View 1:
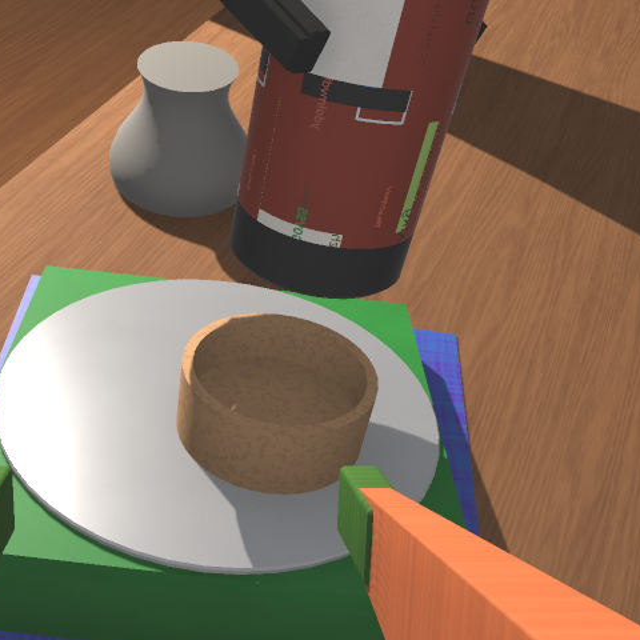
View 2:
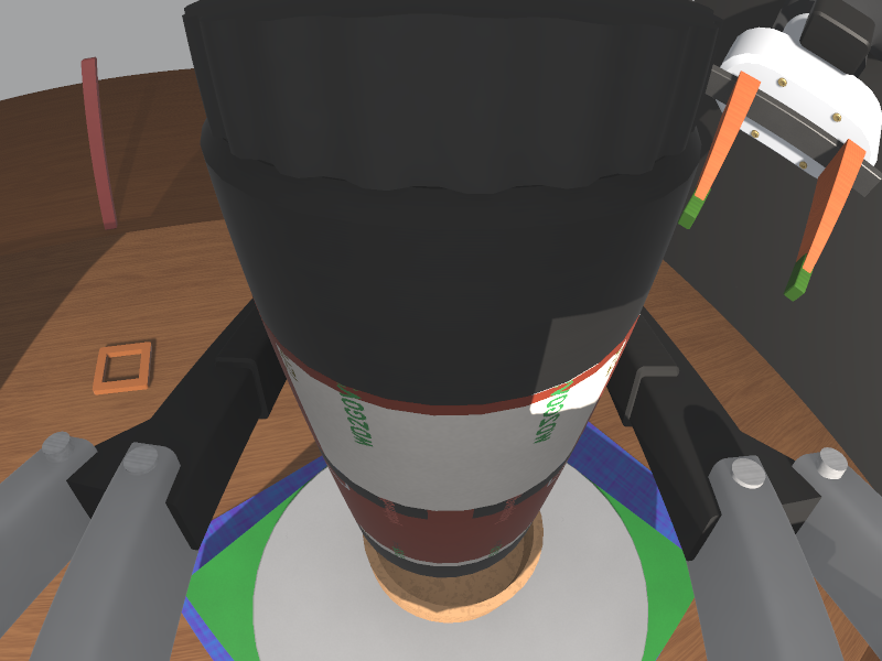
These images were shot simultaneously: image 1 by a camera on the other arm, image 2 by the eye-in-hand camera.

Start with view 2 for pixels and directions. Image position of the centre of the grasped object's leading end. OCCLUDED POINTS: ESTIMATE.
[444, 488]
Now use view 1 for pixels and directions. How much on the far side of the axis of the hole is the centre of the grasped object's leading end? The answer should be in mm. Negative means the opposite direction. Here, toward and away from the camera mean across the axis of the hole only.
5
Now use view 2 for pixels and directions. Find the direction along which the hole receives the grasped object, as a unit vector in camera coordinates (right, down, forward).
[-0.05, 0.64, 0.76]
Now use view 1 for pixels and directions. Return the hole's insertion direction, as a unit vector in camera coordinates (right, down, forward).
[-0.07, 0.78, 0.62]
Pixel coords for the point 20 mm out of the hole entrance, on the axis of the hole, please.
[288, 322]
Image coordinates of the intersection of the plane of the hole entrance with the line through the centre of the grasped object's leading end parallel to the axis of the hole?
[292, 361]
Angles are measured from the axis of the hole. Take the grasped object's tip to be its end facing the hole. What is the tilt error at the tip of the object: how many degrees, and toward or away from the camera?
2° toward the camera
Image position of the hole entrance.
[279, 367]
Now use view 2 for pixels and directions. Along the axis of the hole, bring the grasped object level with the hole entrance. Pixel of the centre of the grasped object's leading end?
[437, 527]
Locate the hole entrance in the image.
[454, 527]
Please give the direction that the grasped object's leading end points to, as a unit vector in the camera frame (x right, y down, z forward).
[0.00, 0.65, 0.76]
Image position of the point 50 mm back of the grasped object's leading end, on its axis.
[445, 407]
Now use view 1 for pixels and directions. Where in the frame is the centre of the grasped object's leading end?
[313, 257]
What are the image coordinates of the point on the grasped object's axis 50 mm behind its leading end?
[350, 108]
